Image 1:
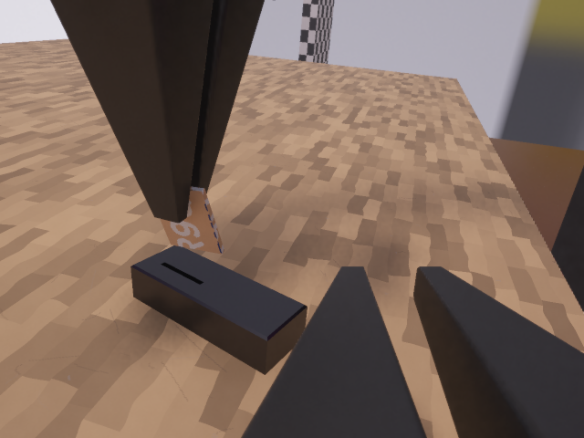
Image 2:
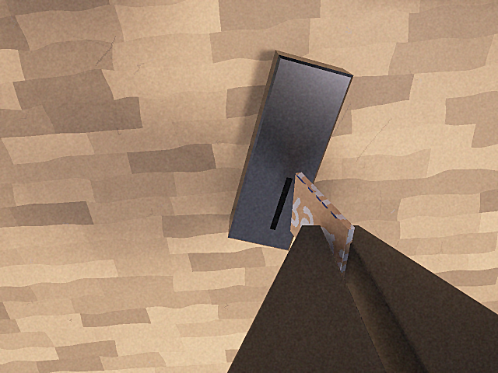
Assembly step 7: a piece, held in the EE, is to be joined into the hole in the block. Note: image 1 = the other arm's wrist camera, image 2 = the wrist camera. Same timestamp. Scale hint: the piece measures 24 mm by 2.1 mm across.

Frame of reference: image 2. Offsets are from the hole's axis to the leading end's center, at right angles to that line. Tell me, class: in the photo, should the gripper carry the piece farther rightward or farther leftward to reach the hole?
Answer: It should carry it farther leftward.
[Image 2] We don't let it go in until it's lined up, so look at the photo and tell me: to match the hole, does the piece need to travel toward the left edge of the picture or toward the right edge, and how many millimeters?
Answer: Toward the left edge, 5.4 mm
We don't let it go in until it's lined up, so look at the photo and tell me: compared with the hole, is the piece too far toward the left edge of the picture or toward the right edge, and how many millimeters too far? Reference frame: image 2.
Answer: Toward the right edge, 5.4 mm
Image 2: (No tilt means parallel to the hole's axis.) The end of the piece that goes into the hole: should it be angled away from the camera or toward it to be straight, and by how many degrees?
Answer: Away from the camera, 9.6°
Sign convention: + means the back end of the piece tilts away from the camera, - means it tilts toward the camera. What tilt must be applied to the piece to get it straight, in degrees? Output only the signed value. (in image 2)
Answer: -9.6
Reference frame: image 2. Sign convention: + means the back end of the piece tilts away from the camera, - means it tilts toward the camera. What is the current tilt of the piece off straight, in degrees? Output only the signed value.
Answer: +9.6
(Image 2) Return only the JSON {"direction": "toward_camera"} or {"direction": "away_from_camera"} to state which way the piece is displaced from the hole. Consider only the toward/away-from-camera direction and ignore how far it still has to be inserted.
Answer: {"direction": "toward_camera"}
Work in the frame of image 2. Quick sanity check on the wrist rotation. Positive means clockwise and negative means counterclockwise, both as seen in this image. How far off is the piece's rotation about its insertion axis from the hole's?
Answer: -14.5°
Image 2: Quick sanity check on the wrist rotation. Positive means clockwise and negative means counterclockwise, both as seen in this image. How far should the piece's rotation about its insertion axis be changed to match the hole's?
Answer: 14.5°
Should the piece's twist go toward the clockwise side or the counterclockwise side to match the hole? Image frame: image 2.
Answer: clockwise
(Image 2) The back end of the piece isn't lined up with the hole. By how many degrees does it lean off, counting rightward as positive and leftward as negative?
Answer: +17.5°
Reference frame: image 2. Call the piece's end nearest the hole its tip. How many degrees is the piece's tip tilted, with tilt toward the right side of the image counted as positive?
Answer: -17.5°
